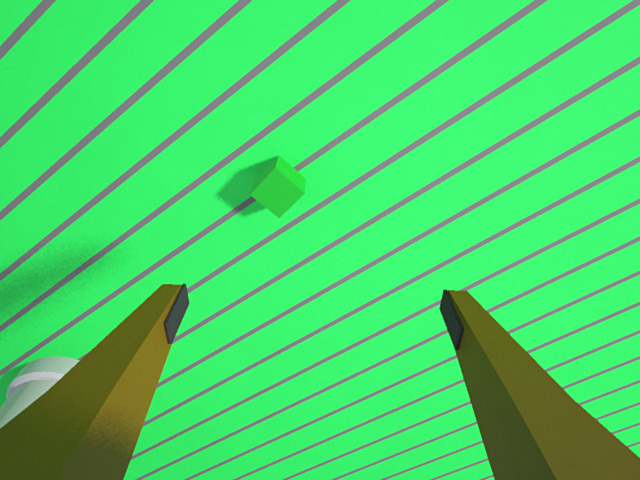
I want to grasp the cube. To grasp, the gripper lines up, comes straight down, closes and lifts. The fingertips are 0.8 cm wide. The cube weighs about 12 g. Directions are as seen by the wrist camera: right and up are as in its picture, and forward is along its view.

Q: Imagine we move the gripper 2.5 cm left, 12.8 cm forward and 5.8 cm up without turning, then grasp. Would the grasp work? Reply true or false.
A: false

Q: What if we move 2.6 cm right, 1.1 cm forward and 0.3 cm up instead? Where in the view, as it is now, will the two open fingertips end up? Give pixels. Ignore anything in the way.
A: (275, 280) and (507, 285)

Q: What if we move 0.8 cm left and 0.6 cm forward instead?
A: (170, 290) and (411, 296)

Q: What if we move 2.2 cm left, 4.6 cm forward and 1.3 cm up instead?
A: (170, 247) and (356, 251)

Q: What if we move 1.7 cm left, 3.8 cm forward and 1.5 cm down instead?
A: (175, 318) and (370, 322)

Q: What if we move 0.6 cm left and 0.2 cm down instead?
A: (169, 300) and (422, 305)

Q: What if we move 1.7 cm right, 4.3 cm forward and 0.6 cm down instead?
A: (261, 293) and (451, 297)

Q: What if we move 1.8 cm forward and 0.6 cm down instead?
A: (204, 303) and (426, 307)
